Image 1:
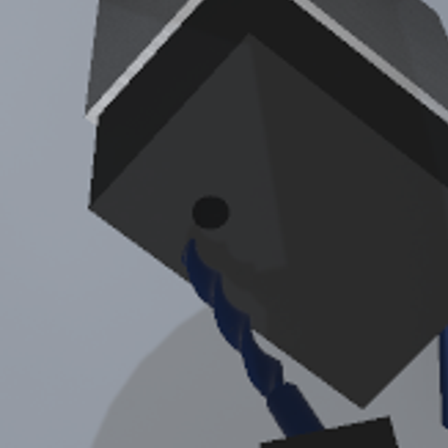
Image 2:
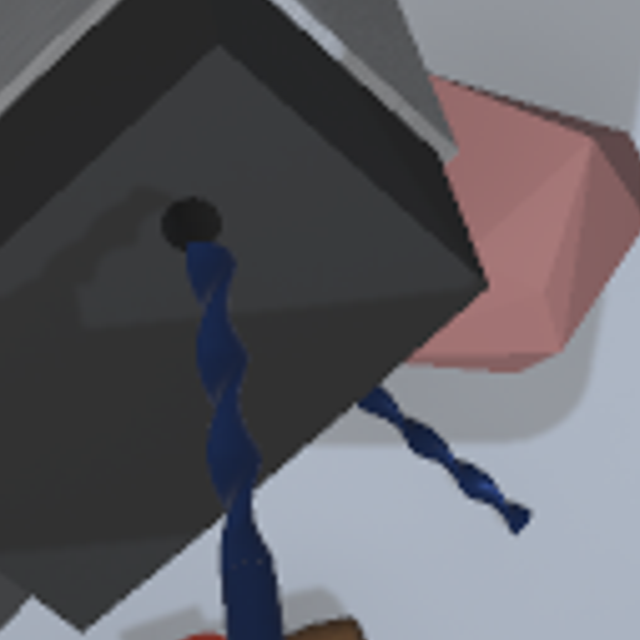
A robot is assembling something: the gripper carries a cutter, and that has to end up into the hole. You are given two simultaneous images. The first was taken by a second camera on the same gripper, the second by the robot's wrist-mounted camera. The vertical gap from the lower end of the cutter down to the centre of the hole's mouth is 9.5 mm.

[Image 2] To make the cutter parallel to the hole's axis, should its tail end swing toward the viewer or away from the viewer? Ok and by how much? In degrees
18° toward
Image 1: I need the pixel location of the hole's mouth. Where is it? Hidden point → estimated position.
(210, 212)
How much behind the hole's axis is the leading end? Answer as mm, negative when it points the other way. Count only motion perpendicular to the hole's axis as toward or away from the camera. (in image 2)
-3
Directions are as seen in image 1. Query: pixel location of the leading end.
(189, 252)
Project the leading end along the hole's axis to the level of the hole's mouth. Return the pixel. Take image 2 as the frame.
(200, 193)
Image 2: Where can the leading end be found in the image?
(210, 250)
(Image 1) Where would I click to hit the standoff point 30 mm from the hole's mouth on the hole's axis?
(217, 365)
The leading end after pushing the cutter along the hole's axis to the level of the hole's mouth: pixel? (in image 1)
(188, 209)
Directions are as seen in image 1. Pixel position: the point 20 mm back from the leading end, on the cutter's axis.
(249, 345)
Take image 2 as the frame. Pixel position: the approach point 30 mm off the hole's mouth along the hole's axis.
(223, 432)
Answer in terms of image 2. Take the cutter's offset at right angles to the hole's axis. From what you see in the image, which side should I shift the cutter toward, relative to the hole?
The left
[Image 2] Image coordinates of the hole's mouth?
(191, 224)
